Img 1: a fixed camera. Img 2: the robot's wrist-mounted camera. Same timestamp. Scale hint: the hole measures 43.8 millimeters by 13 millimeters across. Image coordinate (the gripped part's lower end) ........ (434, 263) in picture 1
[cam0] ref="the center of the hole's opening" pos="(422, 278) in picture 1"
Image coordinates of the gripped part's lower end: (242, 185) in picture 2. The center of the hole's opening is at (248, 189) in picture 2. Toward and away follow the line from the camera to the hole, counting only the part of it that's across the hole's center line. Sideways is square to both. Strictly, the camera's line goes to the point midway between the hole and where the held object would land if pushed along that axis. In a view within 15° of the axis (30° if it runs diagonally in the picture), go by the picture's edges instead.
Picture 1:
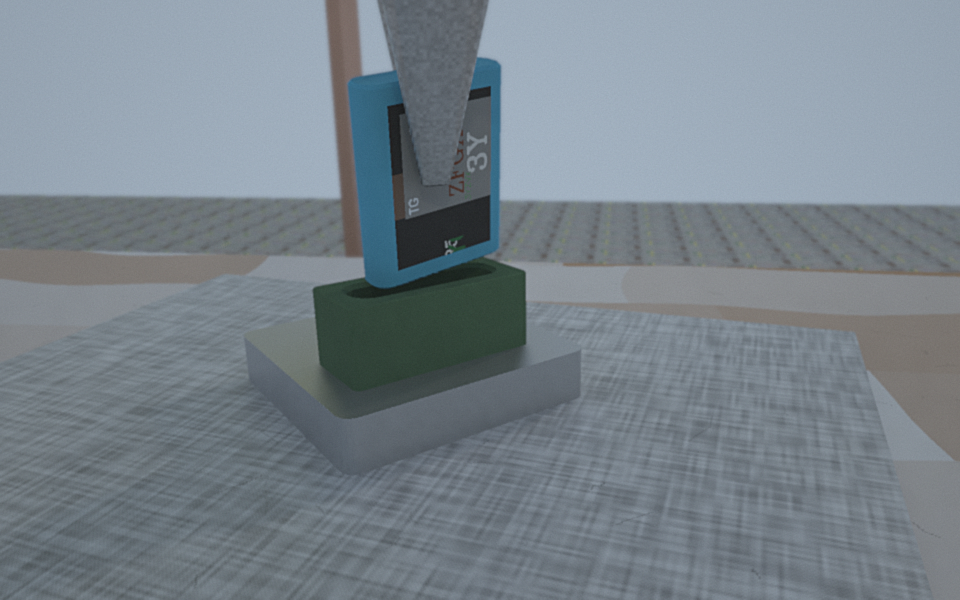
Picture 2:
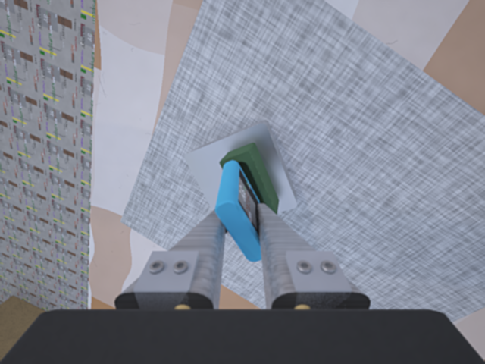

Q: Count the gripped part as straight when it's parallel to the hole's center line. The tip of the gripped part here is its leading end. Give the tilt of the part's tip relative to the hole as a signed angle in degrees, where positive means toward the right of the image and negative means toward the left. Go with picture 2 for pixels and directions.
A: -12°

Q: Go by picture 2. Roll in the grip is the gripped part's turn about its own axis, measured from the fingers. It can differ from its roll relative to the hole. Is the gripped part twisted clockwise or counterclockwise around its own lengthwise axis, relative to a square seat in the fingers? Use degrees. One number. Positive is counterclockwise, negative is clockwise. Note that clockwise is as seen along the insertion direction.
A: 27

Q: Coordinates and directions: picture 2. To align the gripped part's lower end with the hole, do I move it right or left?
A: right

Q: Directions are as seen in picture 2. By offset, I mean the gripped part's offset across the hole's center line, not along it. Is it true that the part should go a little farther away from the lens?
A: Yes
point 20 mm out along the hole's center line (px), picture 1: (418, 207)
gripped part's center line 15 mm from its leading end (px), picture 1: (433, 214)
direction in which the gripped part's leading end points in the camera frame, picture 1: [0.00, 0.87, 0.50]
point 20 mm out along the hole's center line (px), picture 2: (243, 203)
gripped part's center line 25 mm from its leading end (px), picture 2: (242, 204)
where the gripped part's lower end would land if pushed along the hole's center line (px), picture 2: (243, 184)
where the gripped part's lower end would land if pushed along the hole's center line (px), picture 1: (435, 273)
